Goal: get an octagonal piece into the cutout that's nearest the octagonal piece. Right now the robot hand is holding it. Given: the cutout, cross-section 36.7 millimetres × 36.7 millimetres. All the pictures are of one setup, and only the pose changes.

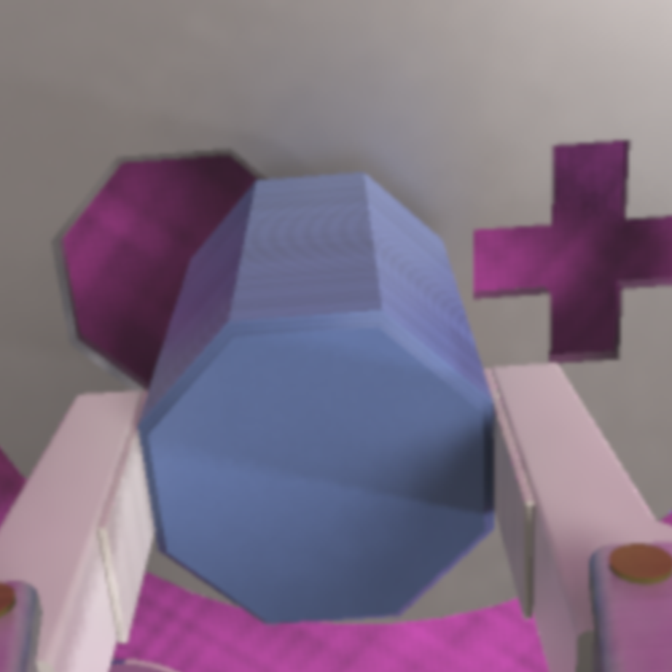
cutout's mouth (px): x=190, y=284
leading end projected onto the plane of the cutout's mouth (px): x=320, y=286

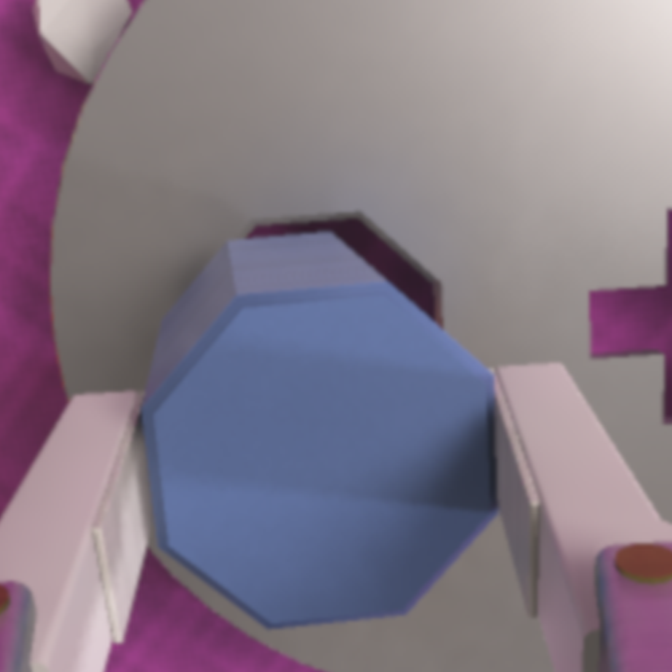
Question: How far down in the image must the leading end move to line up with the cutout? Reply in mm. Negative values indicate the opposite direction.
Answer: -0.3
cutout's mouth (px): x=315, y=343
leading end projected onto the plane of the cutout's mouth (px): x=290, y=345

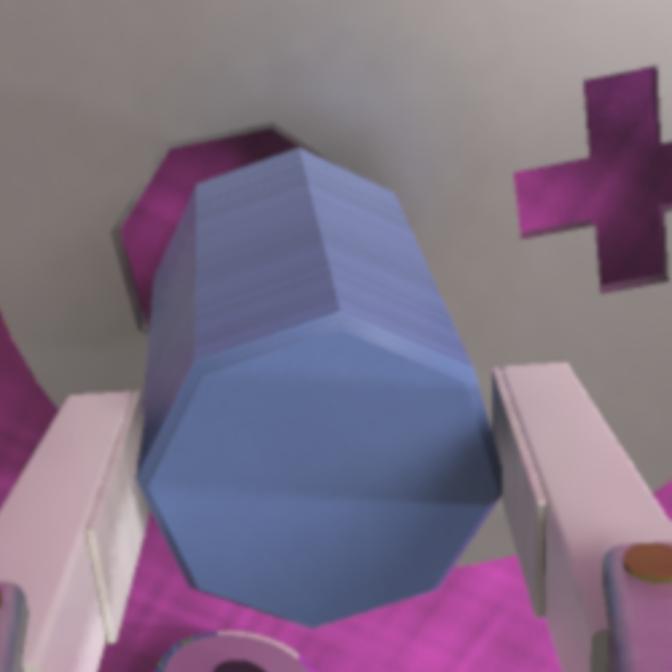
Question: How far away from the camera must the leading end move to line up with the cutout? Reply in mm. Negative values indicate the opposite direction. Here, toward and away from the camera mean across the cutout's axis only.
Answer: 1.8
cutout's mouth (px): x=247, y=258
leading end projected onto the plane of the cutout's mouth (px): x=289, y=249

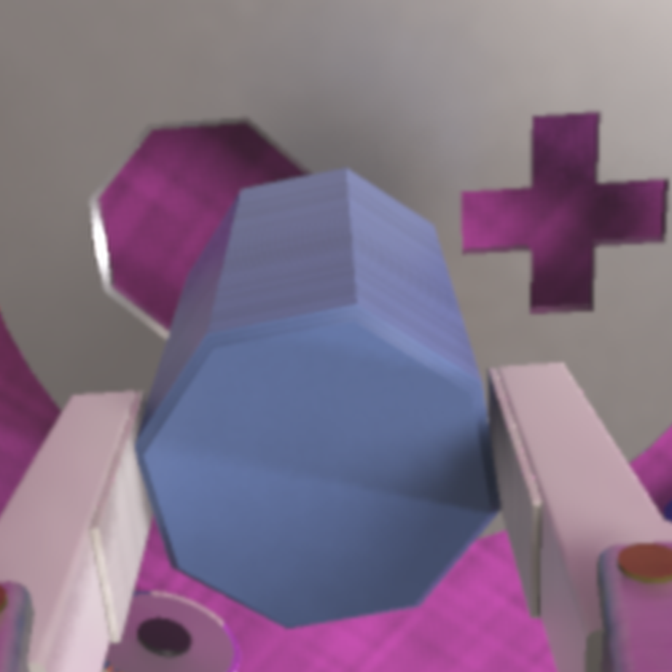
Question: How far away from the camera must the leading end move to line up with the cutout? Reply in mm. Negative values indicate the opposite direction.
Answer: 5.3
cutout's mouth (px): x=211, y=238
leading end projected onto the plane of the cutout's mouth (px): x=326, y=238

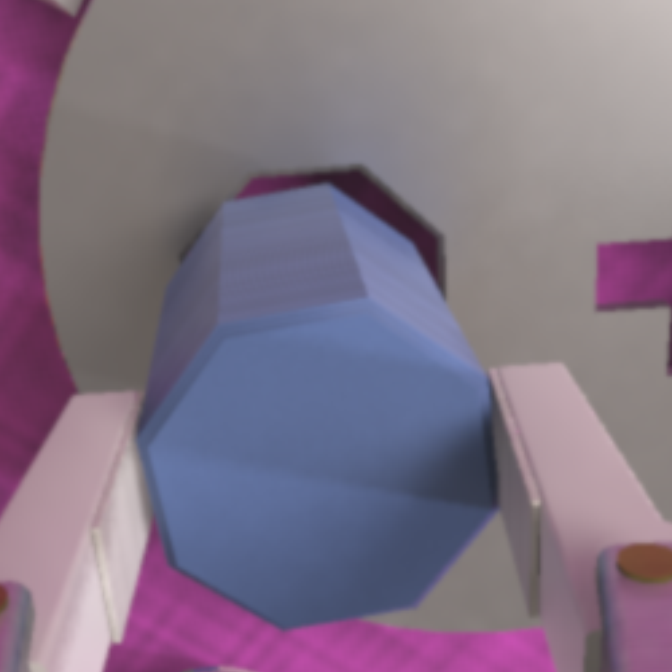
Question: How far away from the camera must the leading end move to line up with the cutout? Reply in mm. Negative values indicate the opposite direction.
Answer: -0.2
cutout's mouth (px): x=315, y=298
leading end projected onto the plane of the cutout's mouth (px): x=297, y=299

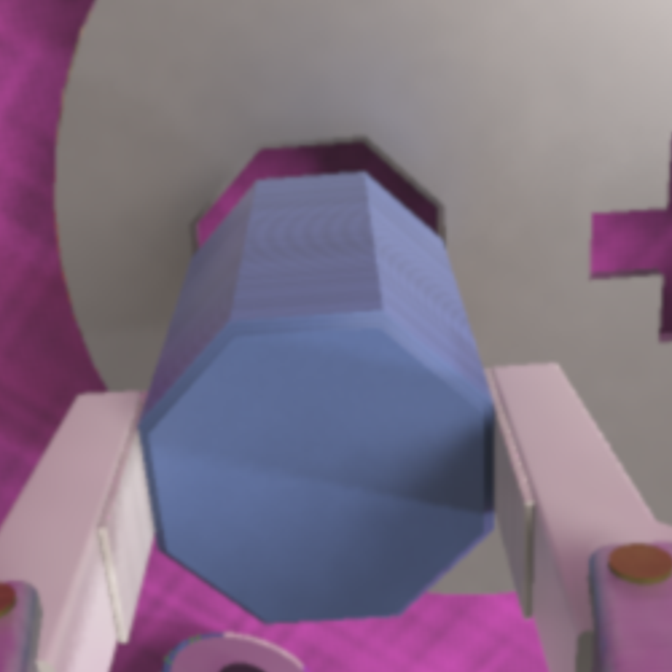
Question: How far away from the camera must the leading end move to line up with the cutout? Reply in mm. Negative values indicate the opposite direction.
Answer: 0.0
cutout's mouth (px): x=320, y=266
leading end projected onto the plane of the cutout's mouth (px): x=320, y=266

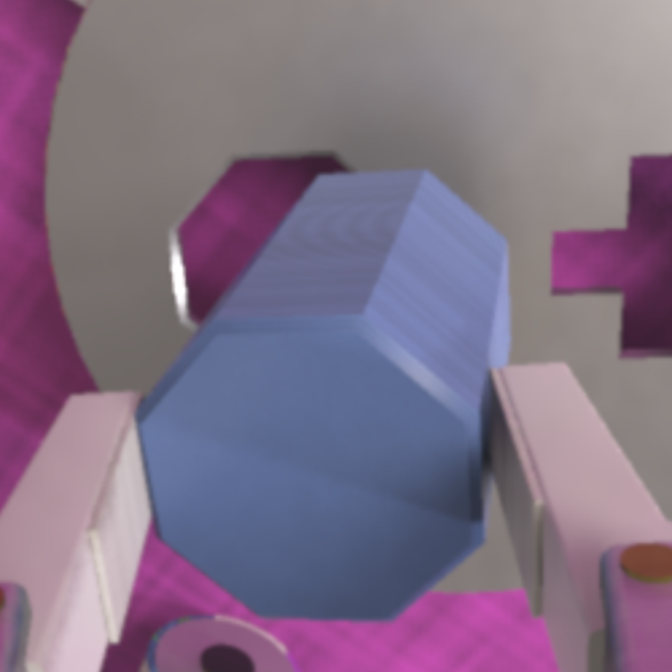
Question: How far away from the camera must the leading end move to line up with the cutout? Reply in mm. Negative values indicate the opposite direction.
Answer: 8.1
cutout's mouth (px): x=291, y=272
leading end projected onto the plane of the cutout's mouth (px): x=389, y=246

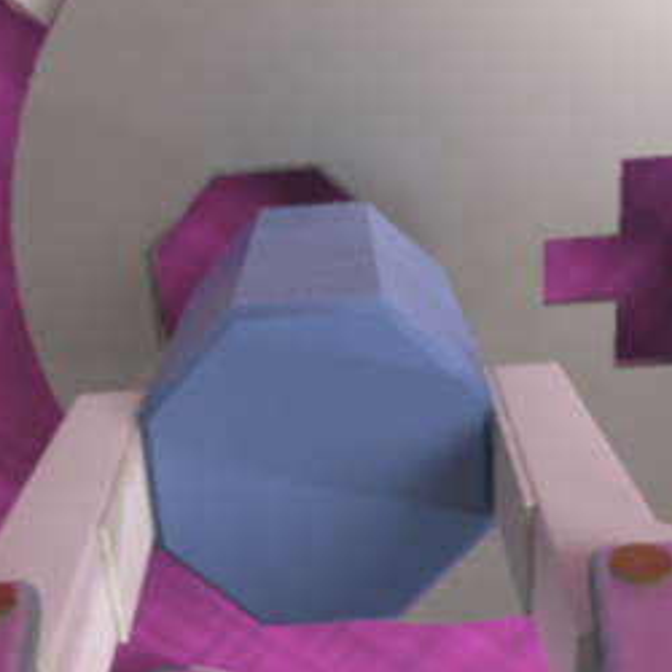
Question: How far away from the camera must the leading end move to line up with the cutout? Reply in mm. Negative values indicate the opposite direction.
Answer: -0.6
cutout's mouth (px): x=275, y=292
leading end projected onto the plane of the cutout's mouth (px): x=322, y=298
